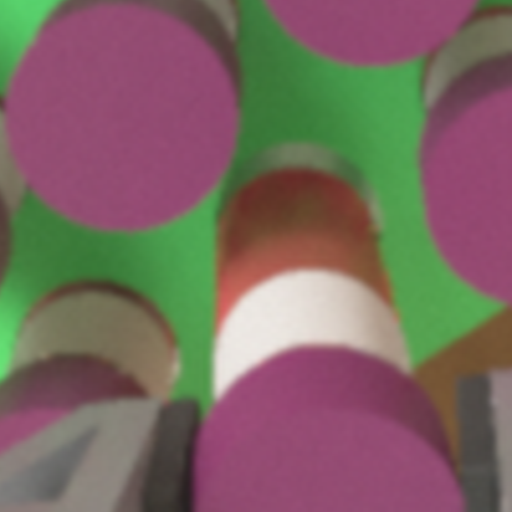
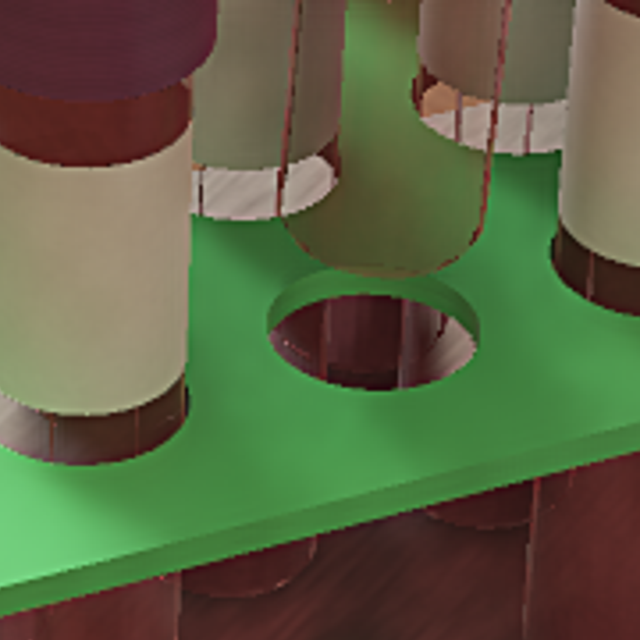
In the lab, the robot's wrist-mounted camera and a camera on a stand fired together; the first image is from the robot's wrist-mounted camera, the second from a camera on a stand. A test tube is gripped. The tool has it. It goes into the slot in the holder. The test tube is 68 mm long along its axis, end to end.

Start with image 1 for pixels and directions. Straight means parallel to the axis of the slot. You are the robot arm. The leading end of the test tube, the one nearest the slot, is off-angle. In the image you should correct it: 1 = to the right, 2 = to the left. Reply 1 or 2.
1
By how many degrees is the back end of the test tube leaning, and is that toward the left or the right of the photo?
2°, toward the right.
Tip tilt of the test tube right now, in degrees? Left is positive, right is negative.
+2°
